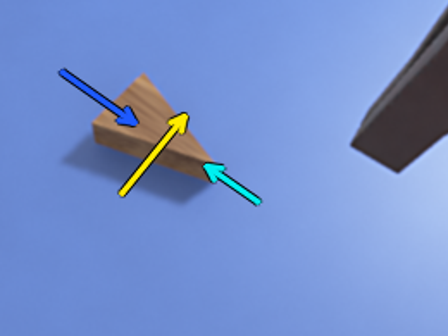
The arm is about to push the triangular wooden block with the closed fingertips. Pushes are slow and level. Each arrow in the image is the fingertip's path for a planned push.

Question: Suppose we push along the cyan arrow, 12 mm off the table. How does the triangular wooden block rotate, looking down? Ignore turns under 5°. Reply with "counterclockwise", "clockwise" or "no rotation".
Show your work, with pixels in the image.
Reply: The push goes from (257, 201) to (206, 166).
In the image, it goes mostly left.
The center of mass is at (149, 128).
The push's line passes through the center of mass.
Pushing left, through the center of mass, slides it with almost no turn.
Answer: no rotation
